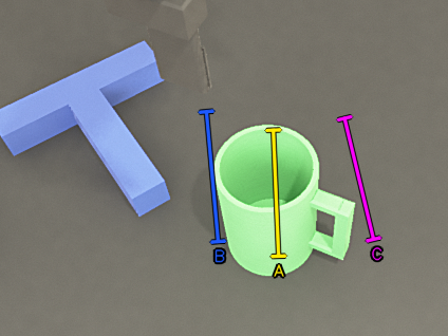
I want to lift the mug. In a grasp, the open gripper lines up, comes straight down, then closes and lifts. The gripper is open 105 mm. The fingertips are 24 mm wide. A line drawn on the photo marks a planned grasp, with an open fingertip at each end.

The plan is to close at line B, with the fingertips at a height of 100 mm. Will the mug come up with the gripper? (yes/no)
no
